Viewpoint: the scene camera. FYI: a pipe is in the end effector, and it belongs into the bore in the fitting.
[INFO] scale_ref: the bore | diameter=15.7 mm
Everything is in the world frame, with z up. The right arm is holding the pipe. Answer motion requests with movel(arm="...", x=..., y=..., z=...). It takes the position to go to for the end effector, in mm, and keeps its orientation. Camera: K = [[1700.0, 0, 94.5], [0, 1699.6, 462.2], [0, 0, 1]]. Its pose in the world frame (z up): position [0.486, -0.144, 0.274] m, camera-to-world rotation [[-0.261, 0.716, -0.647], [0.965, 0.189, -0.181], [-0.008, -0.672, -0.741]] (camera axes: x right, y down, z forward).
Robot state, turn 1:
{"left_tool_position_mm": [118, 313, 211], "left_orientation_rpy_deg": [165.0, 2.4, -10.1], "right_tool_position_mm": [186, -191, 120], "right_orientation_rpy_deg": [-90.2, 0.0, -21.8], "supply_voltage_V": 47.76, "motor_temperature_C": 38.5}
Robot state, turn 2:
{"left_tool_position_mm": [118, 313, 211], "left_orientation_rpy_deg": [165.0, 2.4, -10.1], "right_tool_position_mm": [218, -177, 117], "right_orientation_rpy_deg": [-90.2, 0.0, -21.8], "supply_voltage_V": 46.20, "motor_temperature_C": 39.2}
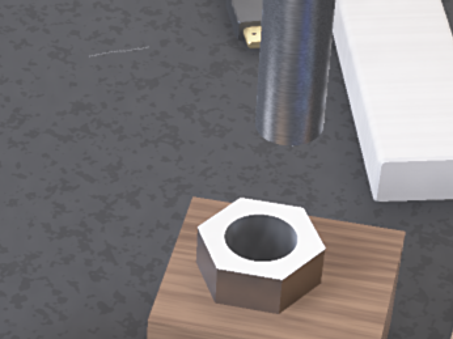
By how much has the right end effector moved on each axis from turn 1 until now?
[32, 14, -3]
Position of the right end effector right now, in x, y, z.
[218, -177, 117]
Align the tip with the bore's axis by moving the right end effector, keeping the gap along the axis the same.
movel(arm="right", x=210, y=-182, z=117)
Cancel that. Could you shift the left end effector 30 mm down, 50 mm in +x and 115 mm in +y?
movel(arm="left", x=168, y=428, z=181)
